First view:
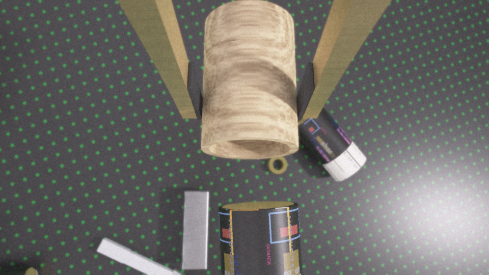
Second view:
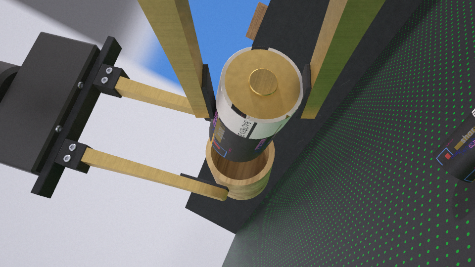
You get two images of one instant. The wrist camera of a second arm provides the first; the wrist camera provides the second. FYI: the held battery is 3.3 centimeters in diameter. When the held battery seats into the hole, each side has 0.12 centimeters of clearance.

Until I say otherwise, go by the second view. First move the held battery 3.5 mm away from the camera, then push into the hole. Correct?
No. That move goes the wrong way. Swing the held battery's tail end 10.1 deg left, pivoting on its tip. Shift the held battery 3.5 mm towards the camera. Then guide it straight in.
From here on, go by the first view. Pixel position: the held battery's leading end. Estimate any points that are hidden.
(257, 204)
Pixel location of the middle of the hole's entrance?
(249, 149)
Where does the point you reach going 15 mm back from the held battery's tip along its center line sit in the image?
(259, 241)
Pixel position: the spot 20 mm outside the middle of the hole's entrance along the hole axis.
(249, 196)
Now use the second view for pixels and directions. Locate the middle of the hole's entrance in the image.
(240, 151)
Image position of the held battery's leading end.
(239, 133)
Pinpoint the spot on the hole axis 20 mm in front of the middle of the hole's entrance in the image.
(239, 141)
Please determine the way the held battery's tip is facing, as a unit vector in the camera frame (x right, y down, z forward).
[-0.15, 0.31, 0.94]
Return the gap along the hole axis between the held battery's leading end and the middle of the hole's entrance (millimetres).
23.7
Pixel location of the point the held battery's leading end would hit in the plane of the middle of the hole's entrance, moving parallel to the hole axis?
(240, 145)
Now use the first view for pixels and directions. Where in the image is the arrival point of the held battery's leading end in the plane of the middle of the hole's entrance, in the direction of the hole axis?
(257, 149)
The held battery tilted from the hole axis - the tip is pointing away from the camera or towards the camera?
Towards
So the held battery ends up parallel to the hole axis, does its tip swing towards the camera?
No
